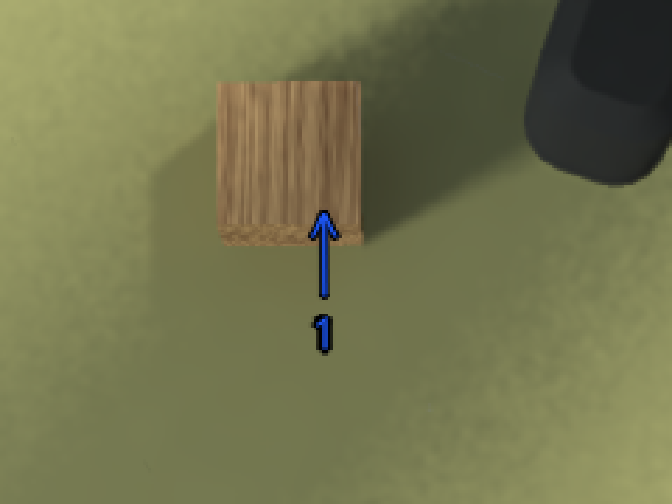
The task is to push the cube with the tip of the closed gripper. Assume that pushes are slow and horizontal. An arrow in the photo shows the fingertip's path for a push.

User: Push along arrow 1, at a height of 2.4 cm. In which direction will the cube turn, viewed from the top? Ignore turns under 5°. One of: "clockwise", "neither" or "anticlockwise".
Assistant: anticlockwise
